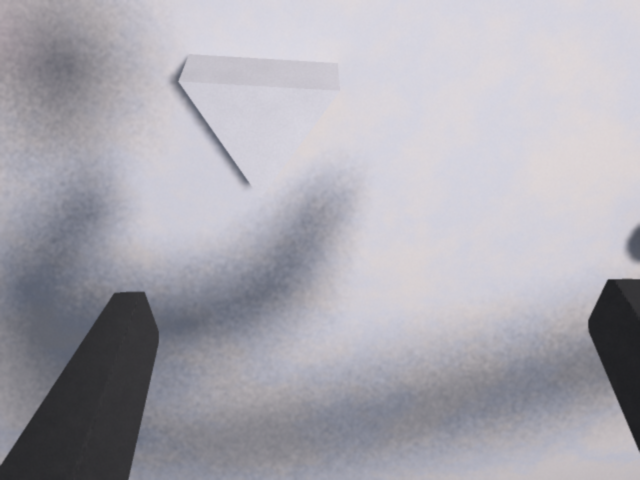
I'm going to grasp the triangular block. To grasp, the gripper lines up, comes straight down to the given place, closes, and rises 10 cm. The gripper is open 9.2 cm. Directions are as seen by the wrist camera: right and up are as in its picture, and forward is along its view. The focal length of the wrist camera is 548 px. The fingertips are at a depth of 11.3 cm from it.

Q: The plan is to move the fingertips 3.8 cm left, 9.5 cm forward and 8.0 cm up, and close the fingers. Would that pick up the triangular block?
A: Yes

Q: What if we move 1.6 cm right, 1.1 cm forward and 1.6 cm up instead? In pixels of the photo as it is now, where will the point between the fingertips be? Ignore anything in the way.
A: [438, 229]

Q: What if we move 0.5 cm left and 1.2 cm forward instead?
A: [348, 300]

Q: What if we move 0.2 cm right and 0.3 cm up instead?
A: [383, 294]

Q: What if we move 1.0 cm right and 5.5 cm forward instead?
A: [388, 284]
